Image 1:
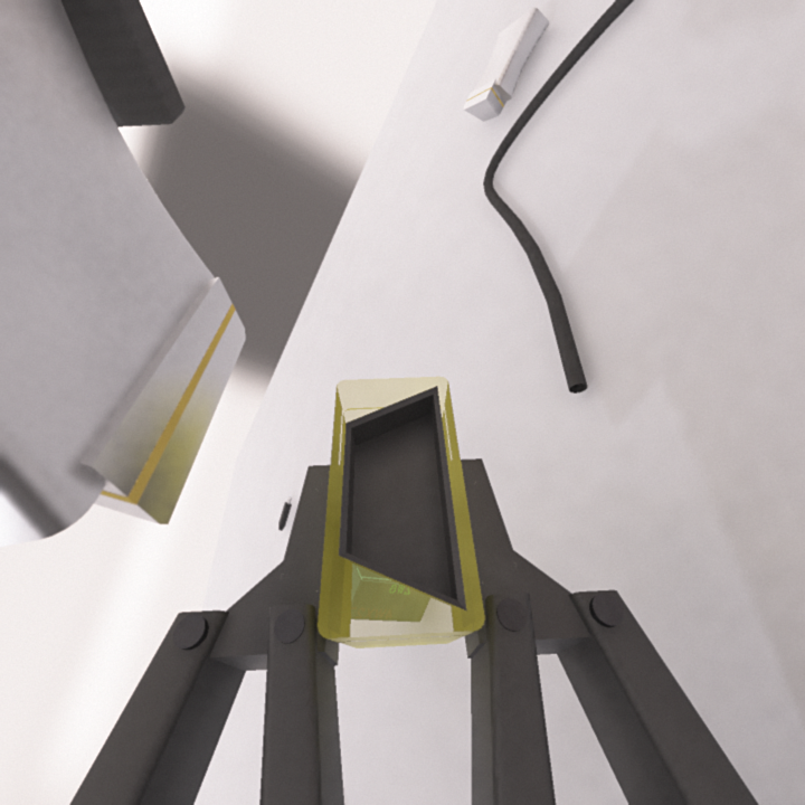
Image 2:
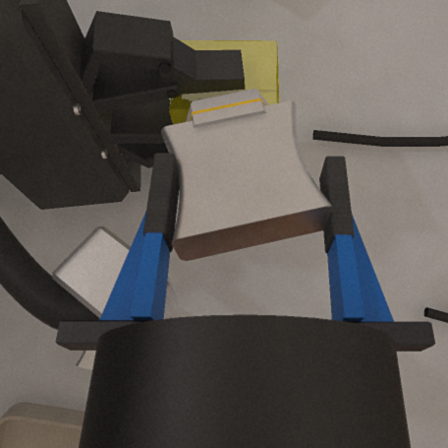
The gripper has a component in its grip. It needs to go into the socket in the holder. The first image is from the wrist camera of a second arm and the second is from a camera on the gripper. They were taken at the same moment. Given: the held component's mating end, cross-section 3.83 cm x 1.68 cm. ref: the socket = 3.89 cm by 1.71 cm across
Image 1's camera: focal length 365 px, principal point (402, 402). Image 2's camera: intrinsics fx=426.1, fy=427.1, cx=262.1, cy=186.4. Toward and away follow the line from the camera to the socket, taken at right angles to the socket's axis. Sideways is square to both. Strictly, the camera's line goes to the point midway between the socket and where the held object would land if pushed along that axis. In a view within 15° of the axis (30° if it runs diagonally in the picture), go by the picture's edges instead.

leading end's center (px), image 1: (162, 417)
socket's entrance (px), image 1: (396, 479)
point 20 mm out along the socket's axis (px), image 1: (394, 418)
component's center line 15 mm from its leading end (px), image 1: (87, 327)
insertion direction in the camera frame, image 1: [0.00, 0.58, 0.81]
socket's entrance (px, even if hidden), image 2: (226, 126)
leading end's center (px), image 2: (227, 111)
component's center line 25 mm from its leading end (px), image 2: (239, 165)
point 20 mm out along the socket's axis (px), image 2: (224, 164)
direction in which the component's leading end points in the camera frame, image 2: [-0.21, -0.80, 0.56]
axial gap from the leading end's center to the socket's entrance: 17.1 mm
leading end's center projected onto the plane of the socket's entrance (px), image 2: (229, 74)
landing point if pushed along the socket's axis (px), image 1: (213, 469)

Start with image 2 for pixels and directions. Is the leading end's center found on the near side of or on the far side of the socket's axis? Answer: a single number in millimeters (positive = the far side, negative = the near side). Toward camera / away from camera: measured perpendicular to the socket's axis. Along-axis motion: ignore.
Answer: -33.4

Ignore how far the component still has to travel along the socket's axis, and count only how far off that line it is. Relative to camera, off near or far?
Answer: Near

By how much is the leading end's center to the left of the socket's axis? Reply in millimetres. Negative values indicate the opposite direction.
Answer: -0.2

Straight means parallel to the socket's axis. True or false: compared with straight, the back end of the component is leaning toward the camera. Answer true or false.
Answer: true

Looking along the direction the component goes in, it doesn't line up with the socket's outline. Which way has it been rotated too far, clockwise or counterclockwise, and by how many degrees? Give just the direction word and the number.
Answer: counterclockwise 4

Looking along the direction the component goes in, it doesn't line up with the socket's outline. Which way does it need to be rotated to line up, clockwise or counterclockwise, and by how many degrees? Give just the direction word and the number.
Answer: clockwise 4

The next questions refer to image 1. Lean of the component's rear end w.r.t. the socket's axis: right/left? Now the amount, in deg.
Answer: left, 1 degree

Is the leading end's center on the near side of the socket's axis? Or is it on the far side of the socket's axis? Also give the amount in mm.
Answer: far side, 19.6 mm

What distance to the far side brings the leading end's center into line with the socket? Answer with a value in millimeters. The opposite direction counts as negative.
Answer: -19.6
